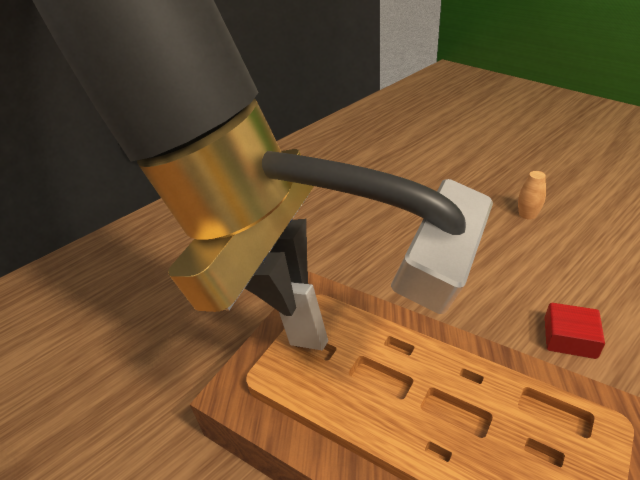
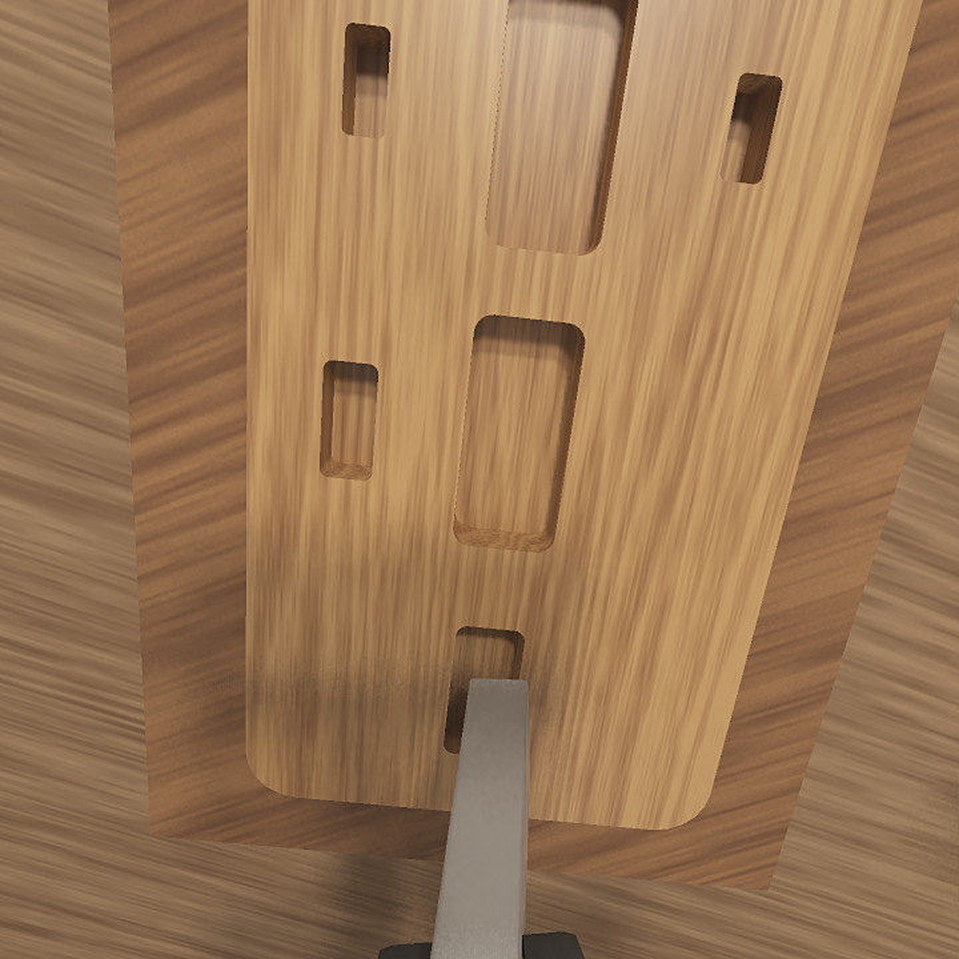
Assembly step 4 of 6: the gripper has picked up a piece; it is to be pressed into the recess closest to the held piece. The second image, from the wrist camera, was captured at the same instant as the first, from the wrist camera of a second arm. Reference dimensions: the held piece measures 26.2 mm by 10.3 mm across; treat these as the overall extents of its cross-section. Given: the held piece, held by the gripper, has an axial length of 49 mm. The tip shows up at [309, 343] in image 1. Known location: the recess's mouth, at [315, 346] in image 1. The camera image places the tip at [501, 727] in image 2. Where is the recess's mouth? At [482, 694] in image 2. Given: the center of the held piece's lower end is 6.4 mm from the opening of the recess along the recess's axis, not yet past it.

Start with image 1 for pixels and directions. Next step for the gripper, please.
Swing the piece's back end 7 degrees to the right and 11 degrees nearer to the camera, pivoting on its tip. Twist it 8 degrees clockwise, as seen from its back end. Move the piece 4.0 mm to the right and 1.5 mm further from the camera. Then push it straight in.

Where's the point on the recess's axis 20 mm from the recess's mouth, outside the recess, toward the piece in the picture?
[313, 328]

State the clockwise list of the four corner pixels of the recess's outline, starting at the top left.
[303, 332], [337, 347], [328, 361], [293, 345]

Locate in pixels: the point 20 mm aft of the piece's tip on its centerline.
[302, 321]

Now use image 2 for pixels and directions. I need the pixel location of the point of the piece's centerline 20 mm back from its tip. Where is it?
[493, 830]

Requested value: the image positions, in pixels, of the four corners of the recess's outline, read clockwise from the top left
[456, 625], [526, 631], [507, 758], [442, 752]

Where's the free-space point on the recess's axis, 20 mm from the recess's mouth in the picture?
[483, 769]

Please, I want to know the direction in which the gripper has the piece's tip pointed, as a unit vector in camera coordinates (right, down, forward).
[0.09, -0.48, 0.87]

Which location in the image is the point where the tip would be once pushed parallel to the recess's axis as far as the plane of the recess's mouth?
[500, 705]

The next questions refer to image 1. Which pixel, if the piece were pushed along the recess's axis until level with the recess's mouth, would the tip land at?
[310, 349]

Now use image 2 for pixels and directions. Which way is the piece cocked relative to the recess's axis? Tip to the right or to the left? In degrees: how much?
right, 6 degrees

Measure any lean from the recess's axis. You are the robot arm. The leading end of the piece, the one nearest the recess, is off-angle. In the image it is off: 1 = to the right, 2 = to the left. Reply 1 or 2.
1

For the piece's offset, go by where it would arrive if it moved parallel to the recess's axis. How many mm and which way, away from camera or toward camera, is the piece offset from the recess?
2.6 mm away from the camera.
